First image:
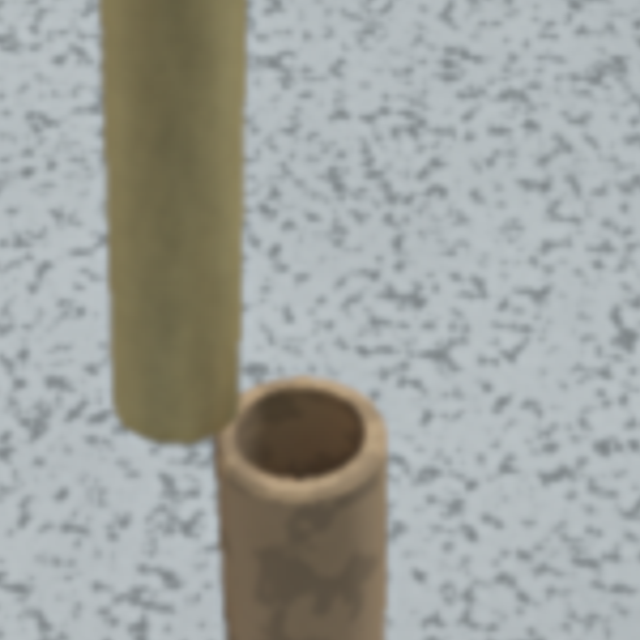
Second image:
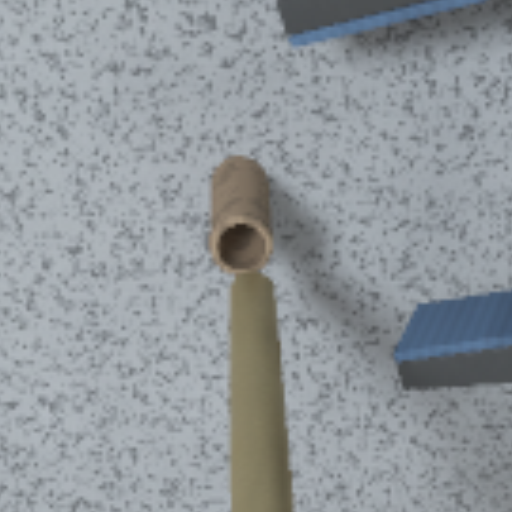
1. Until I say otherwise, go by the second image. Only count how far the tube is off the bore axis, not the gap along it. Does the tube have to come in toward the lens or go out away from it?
in
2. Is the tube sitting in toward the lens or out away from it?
out
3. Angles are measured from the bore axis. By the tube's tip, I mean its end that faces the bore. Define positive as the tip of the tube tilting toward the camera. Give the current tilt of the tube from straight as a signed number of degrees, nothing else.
-3
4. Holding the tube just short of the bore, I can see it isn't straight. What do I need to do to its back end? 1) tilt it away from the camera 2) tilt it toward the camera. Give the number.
1
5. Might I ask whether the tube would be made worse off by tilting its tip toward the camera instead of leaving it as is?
No
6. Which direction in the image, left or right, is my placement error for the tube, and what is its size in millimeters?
Right, 1 mm
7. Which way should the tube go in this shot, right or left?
It should go left.
